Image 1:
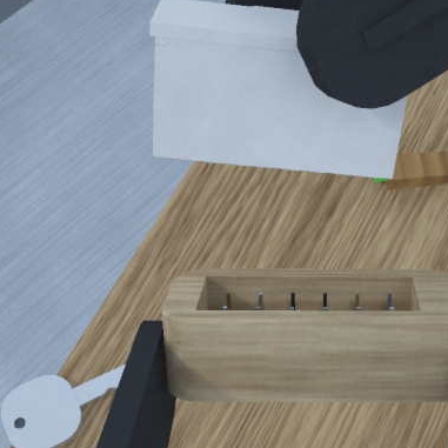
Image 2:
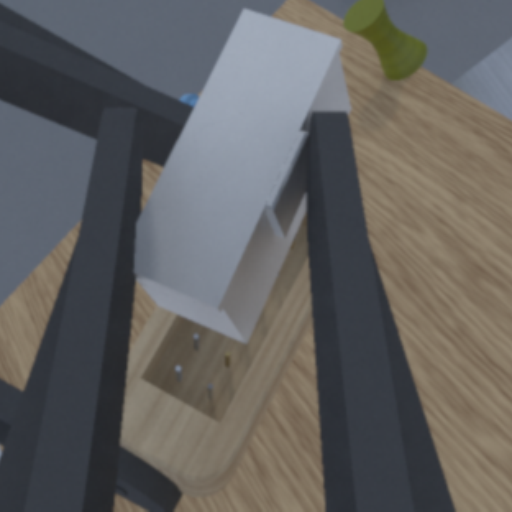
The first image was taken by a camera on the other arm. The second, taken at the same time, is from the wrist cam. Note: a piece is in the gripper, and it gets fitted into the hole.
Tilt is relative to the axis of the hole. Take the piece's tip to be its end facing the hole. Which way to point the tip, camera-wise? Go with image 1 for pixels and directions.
Toward the camera.
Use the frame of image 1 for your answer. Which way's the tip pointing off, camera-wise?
Away from the camera.
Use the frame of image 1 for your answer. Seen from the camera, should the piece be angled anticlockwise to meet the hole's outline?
No
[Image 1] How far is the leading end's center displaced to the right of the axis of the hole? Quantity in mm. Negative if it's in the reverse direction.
-5.8
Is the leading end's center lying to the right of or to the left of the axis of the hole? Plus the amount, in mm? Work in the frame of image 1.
left, 5.8 mm
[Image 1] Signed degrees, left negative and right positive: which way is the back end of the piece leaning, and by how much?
+6.5°
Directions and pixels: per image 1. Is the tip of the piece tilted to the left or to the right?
The tip is tilted to the left.
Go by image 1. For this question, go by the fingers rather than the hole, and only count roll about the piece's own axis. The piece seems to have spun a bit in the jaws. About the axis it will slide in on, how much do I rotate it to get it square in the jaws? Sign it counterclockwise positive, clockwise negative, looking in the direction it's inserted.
24.5°
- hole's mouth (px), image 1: (308, 293)
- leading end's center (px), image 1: (274, 151)
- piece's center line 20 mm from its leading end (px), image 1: (286, 34)
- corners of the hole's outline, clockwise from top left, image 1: (206, 276), (412, 277), (421, 311), (195, 310)
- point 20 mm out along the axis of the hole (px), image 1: (308, 187)
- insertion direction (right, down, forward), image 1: [0.00, 0.93, 0.37]
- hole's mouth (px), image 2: (237, 295)
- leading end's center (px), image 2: (257, 205)
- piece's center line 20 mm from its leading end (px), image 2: (234, 154)
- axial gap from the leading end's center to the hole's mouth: 26.6 mm
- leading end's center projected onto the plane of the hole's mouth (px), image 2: (252, 265)
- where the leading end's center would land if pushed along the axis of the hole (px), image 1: (276, 293)
